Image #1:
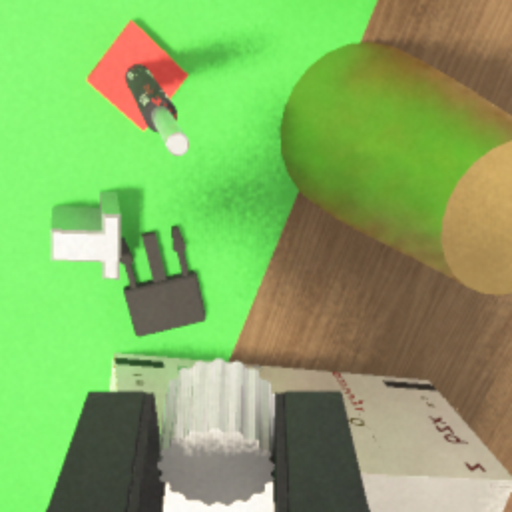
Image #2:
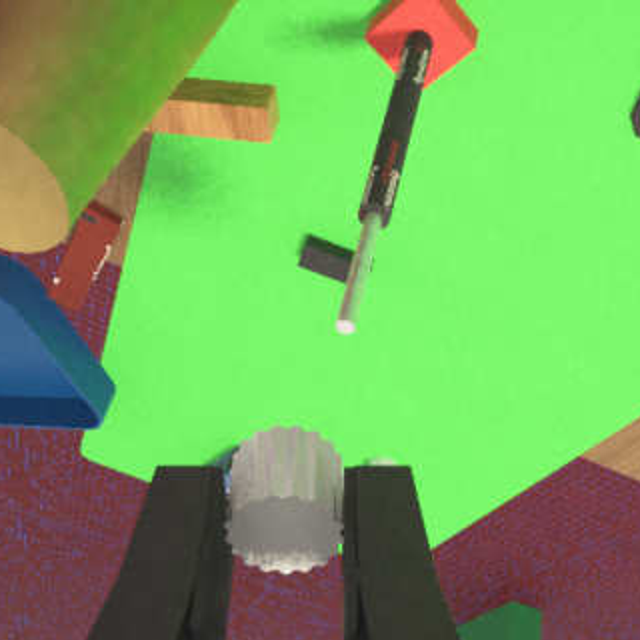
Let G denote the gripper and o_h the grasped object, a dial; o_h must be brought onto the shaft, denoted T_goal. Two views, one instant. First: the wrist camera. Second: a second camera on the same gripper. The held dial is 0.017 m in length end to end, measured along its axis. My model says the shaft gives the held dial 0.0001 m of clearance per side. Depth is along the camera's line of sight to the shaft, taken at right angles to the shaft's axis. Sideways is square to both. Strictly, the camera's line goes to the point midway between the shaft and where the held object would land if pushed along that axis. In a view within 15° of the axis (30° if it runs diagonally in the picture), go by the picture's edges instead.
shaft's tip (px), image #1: (178, 144)
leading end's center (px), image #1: (220, 399)
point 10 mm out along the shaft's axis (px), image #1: (183, 153)
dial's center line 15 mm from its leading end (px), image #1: (216, 461)
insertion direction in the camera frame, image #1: [-0.21, -0.49, 0.85]
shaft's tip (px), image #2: (344, 328)
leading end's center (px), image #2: (288, 466)
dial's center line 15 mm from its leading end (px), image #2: (284, 528)
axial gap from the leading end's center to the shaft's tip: 63.1 mm
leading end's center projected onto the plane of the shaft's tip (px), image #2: (353, 228)
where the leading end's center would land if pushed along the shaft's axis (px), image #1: (179, 281)
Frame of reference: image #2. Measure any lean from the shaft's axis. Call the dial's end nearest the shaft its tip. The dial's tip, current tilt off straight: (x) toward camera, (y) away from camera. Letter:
y
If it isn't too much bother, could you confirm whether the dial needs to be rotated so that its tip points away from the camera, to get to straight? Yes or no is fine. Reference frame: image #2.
No
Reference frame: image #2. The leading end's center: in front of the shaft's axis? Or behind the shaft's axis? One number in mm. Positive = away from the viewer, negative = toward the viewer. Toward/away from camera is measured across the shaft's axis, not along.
-33.5
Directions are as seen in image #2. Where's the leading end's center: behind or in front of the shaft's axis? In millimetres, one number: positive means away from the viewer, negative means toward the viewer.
-33.5
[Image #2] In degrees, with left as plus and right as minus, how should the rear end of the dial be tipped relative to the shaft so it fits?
+8.9°
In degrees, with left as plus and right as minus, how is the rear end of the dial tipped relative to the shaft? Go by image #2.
-8.9°
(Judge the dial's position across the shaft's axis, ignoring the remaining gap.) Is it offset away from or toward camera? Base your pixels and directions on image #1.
Away
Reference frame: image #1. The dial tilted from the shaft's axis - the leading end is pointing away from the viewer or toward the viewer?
toward
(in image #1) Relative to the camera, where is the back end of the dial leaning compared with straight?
Away from the camera
